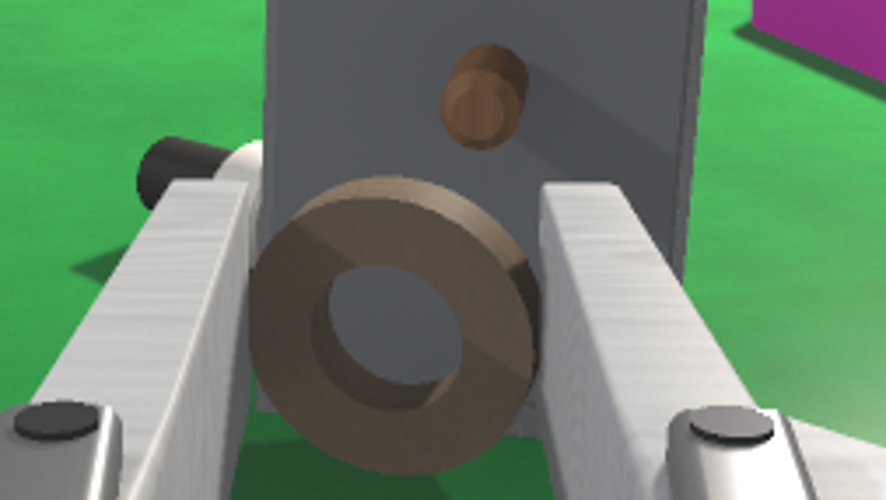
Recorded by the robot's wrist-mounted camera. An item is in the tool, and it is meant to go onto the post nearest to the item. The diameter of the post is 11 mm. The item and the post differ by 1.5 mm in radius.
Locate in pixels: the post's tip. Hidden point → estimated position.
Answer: [478, 114]
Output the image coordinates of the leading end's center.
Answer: [402, 313]
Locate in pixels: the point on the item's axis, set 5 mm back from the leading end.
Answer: [386, 336]
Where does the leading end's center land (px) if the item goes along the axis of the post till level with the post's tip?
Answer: [479, 104]
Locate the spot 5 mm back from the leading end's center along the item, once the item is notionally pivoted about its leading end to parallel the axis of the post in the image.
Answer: [395, 334]
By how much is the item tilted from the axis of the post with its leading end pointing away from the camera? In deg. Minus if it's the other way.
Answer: -6
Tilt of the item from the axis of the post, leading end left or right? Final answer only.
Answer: Right
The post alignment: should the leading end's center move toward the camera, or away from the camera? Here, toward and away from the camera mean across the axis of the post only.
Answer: Away
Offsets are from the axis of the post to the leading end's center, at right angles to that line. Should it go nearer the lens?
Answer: No
